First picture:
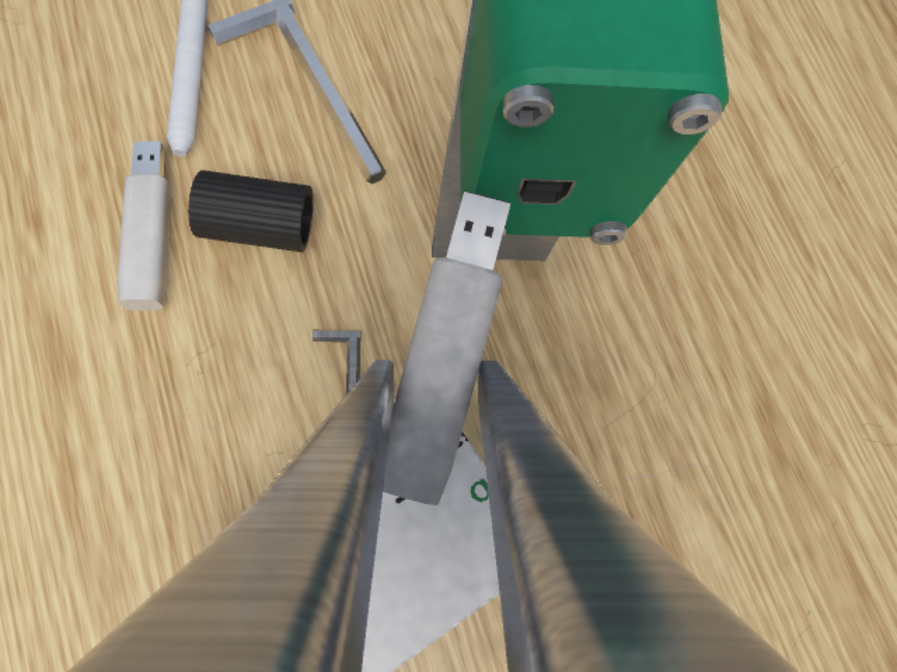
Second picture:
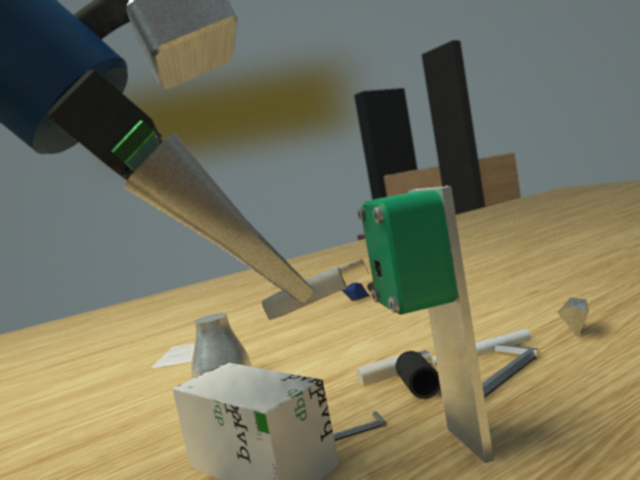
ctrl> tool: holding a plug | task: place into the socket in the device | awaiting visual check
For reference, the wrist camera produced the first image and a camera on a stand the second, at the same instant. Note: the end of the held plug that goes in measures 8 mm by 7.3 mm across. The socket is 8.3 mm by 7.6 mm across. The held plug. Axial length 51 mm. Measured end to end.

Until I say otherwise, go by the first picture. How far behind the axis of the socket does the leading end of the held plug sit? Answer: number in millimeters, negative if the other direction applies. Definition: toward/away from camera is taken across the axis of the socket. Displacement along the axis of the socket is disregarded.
-2.5
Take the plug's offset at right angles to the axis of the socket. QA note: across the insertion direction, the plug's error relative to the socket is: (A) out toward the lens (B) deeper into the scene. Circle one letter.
A
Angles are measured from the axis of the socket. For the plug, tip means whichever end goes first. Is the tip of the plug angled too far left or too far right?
Too far right
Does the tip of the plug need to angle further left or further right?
Further left
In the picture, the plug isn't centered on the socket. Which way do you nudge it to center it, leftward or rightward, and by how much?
Rightward, 9.9 mm
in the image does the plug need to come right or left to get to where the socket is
right
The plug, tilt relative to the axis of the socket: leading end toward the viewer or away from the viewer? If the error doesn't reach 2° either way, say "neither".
Toward
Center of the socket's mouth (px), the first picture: (544, 192)
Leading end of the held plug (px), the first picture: (486, 201)
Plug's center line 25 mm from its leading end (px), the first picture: (448, 342)
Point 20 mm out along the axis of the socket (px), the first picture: (548, 300)
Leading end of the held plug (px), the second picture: (365, 266)
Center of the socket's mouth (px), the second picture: (378, 268)
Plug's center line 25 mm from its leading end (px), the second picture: (317, 287)
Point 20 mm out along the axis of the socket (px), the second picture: (336, 278)
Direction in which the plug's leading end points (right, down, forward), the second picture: [0.91, -0.40, -0.06]
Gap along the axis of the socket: 2.6 mm
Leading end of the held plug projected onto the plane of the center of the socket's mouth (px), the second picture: (371, 265)
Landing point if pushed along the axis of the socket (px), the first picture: (486, 188)
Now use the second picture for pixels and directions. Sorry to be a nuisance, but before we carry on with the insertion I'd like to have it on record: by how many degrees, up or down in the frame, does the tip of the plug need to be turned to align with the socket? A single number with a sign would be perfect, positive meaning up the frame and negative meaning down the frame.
-11°
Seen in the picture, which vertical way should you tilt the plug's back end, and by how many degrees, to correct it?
Up, 11°
